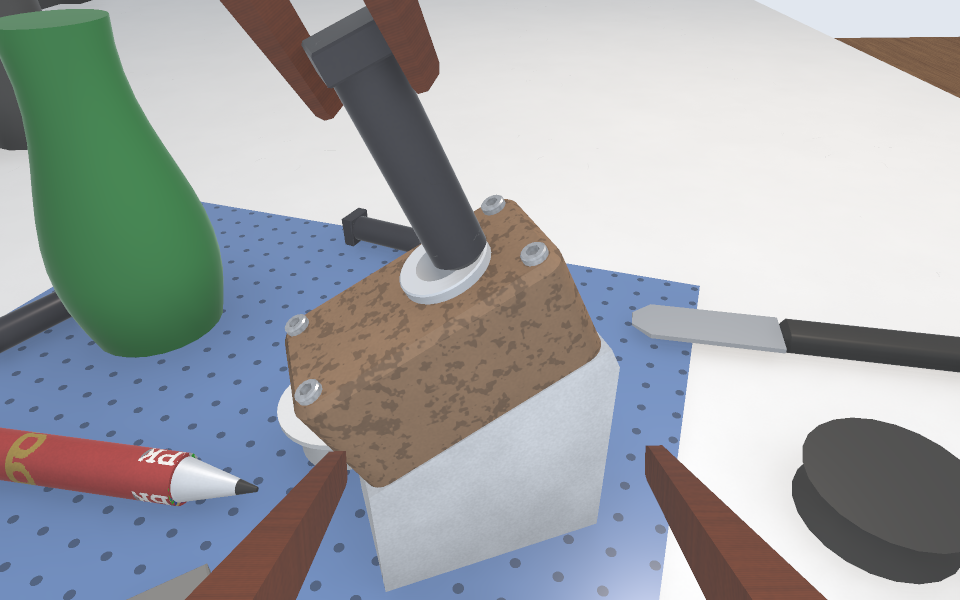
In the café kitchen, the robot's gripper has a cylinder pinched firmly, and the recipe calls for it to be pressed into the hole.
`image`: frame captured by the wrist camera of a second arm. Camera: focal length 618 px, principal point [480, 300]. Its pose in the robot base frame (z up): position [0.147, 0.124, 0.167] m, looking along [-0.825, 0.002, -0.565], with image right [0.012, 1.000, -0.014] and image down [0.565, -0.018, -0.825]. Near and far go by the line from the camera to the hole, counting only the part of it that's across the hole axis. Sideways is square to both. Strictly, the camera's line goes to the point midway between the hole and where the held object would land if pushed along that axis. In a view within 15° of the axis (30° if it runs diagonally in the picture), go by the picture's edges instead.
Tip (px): [462, 256]
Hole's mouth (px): [441, 260]
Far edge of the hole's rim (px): [433, 246]
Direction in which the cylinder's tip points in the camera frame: [0.38, 0.71, 0.59]
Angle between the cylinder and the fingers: 3°
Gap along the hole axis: 1 mm
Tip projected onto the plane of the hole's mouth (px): [464, 260]

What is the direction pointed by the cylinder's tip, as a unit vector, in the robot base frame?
[-0.08, 0.37, -0.93]

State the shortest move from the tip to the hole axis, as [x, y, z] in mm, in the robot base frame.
[-3.7, -5.6, -1.9]

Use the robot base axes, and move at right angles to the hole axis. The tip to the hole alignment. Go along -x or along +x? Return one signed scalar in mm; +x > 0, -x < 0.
-4

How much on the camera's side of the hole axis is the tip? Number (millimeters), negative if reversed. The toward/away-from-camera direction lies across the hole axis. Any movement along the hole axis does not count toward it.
5

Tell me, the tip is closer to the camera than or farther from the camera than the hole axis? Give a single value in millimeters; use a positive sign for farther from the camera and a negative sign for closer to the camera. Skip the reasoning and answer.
-5

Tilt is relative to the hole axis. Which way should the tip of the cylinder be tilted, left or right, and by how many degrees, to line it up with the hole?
Right, 3 degrees

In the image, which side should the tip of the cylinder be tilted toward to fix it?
Right

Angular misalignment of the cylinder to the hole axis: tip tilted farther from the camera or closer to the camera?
Closer
